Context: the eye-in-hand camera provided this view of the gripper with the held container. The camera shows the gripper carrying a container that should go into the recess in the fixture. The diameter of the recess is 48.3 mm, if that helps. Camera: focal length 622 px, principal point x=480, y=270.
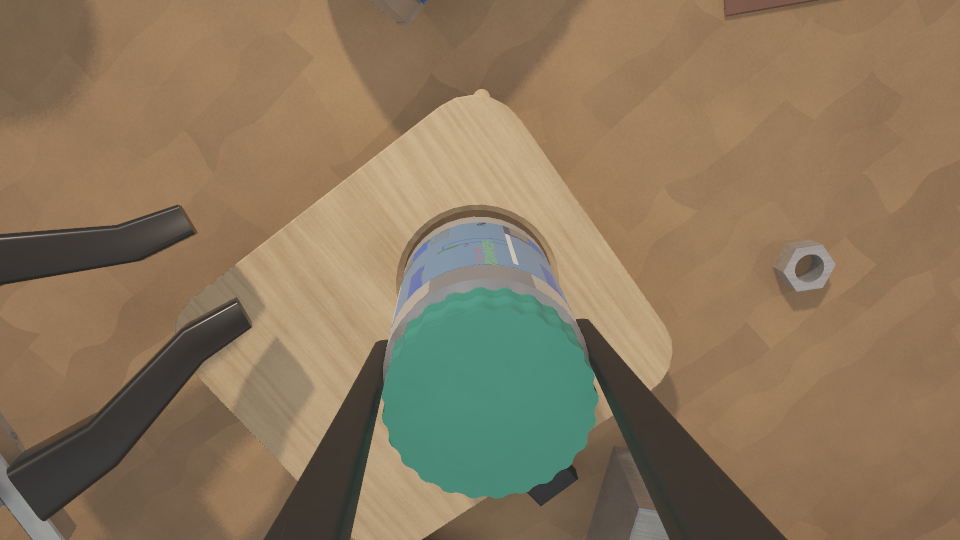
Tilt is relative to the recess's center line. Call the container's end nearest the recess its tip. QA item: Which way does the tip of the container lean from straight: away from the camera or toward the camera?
The tip leans 3° toward the camera.
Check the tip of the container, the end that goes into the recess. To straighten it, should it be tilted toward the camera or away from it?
Away from it
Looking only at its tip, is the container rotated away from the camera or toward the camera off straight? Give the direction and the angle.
Toward the camera, 3°
